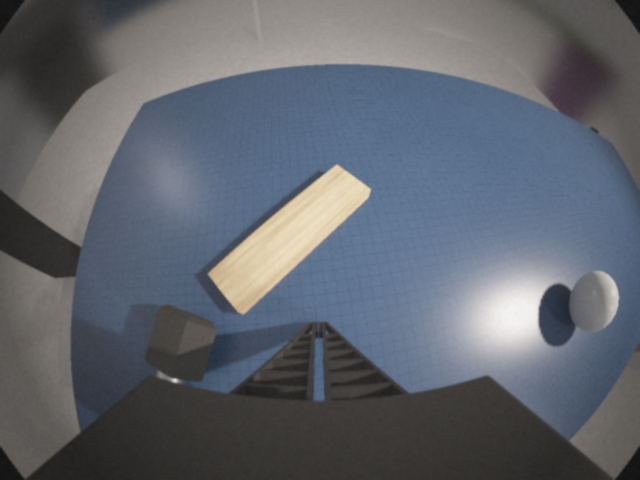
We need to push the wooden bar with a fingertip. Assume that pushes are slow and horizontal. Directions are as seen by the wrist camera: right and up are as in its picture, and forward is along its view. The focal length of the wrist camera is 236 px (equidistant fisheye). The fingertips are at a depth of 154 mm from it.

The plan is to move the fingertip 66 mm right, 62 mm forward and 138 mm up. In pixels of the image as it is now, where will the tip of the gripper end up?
(386, 158)

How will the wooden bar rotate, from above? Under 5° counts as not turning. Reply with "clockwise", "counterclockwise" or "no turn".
no turn
